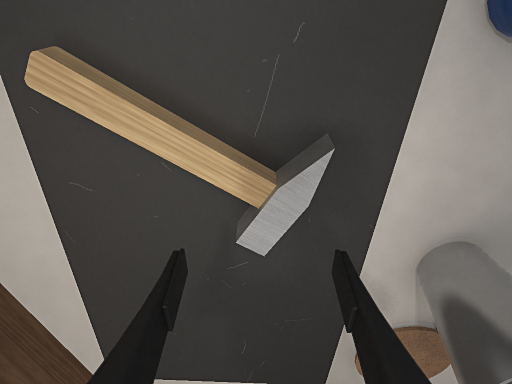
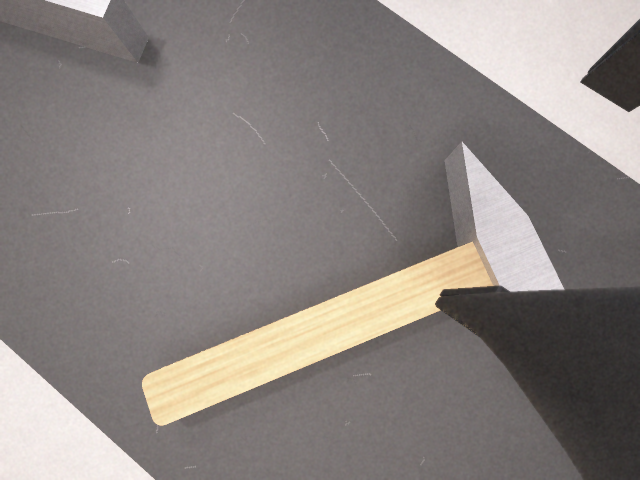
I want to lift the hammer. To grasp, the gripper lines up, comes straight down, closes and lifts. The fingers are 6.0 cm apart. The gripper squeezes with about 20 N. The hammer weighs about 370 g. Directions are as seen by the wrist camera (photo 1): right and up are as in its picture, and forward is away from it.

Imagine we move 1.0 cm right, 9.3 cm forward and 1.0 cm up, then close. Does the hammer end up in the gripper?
Yes.

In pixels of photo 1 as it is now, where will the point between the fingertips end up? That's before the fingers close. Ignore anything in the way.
(271, 216)
